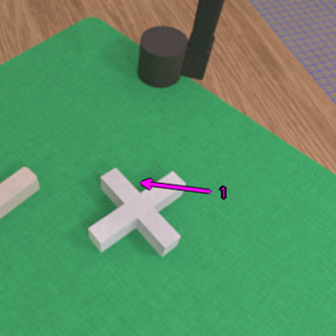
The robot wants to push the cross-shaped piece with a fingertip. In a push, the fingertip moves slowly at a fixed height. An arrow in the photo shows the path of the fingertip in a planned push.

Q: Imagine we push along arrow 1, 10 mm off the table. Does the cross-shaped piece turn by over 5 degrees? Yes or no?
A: Yes

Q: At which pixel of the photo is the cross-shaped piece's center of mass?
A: (138, 210)
